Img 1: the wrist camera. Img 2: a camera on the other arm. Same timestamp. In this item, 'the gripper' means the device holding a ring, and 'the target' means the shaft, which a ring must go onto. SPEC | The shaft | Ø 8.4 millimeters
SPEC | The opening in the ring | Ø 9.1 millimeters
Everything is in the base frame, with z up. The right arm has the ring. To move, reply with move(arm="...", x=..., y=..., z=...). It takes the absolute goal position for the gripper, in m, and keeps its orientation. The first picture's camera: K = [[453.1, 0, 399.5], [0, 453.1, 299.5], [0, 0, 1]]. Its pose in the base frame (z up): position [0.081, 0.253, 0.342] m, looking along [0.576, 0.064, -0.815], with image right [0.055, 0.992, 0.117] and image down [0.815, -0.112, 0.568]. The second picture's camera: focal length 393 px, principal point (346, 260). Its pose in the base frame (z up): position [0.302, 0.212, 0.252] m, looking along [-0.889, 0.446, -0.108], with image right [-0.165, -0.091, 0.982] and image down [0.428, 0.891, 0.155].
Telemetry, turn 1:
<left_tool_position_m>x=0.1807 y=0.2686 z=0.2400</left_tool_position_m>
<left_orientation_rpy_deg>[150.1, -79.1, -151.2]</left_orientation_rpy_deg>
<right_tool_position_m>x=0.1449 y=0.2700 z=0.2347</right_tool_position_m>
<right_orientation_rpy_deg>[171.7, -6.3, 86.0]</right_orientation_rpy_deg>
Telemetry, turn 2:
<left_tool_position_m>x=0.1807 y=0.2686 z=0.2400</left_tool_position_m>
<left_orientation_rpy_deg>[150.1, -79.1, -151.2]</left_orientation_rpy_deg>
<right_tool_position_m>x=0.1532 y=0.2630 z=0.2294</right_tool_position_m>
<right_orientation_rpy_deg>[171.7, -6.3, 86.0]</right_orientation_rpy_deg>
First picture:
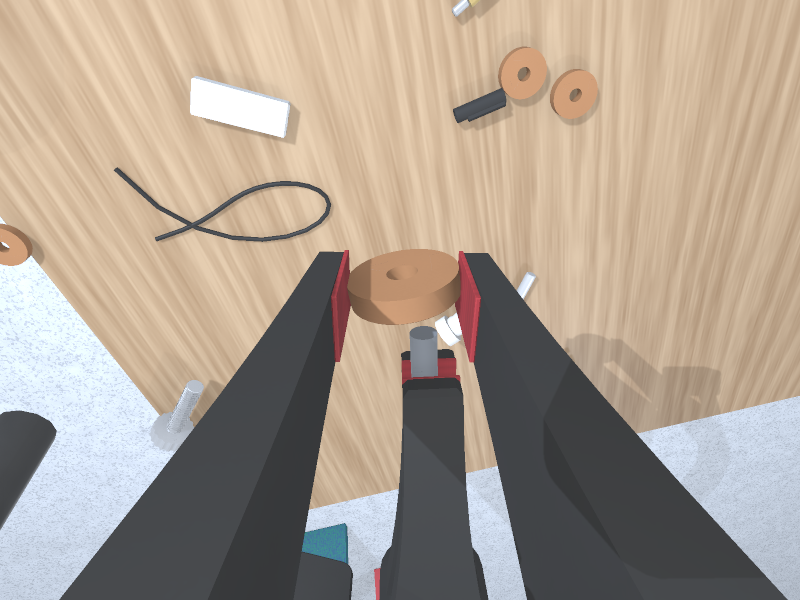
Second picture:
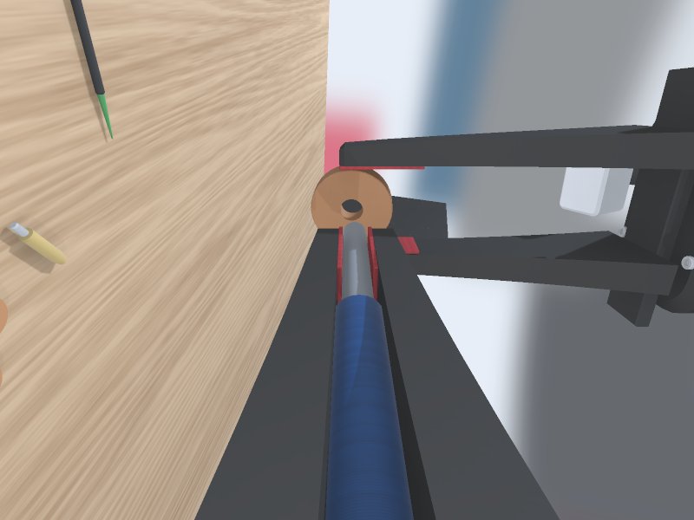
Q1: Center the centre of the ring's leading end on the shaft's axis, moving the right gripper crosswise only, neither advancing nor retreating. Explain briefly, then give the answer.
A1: Now at x=0.1532 y=0.2630 z=0.2294
Move by x=-0.0001 y=0.0047 z=0.0014
x: 0.1532 - 0.0001 = 0.1531
y: 0.2630 + 0.0047 = 0.2677
z: 0.2294 + 0.0014 = 0.2308
So: move(arm="right", x=0.1531, y=0.2677, z=0.2308)
